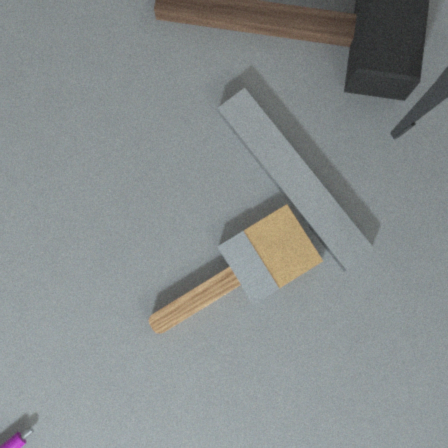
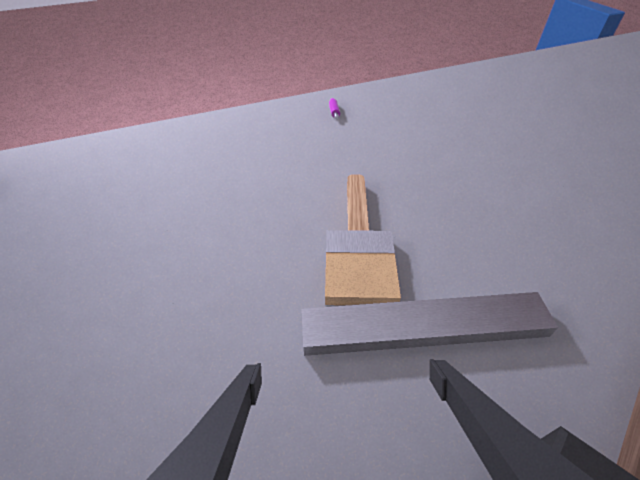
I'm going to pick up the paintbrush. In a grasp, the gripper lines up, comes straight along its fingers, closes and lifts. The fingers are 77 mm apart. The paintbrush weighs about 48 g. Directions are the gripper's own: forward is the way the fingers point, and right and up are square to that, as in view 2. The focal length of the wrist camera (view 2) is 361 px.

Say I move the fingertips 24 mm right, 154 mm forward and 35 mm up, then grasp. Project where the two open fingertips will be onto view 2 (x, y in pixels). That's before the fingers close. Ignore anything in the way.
(315, 246) and (403, 244)

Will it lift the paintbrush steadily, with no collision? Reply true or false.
true
